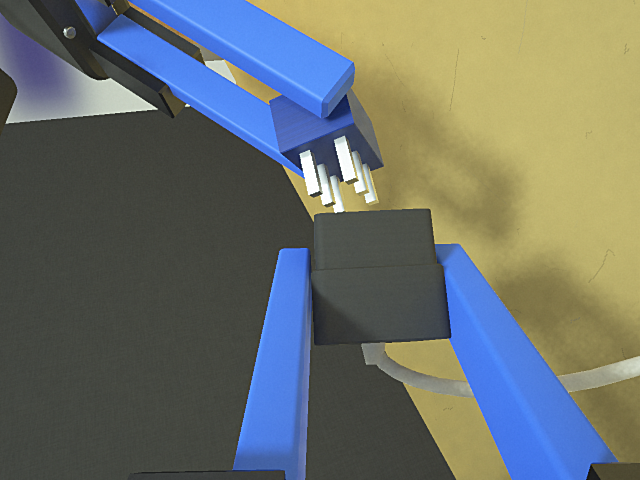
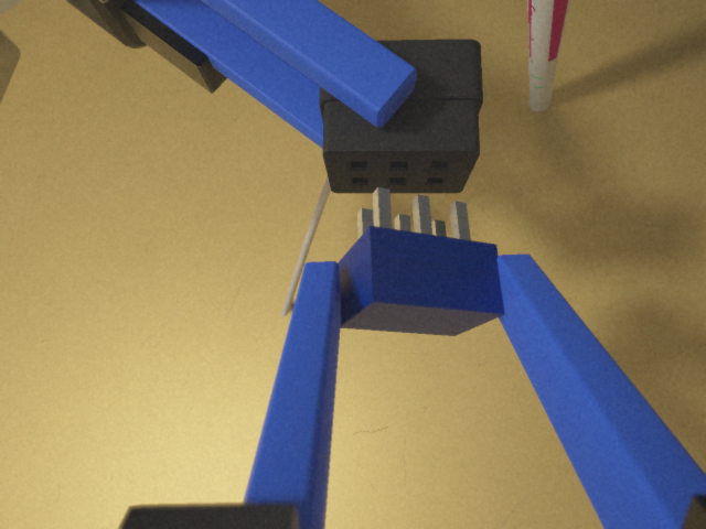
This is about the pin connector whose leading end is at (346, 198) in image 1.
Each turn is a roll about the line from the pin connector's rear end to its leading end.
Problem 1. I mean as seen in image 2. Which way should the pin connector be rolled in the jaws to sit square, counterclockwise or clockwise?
Counterclockwise

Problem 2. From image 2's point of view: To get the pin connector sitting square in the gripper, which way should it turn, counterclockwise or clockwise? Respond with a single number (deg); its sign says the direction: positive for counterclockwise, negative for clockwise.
23
